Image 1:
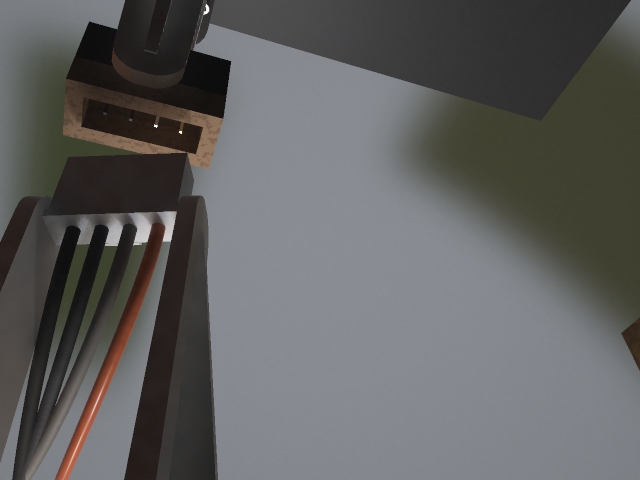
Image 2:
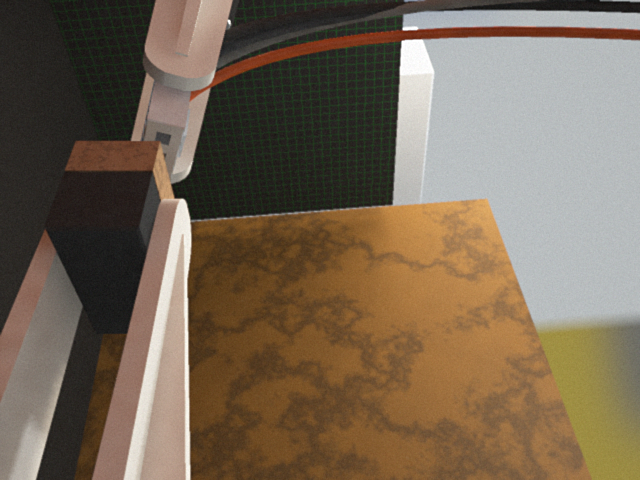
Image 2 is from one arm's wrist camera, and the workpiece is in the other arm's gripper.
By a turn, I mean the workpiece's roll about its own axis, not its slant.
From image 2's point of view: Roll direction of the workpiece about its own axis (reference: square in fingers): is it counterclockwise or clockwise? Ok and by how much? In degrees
clockwise, 2°
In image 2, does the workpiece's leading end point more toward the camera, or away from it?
toward
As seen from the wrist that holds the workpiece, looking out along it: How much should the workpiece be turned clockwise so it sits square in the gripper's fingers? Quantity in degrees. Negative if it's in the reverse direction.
2
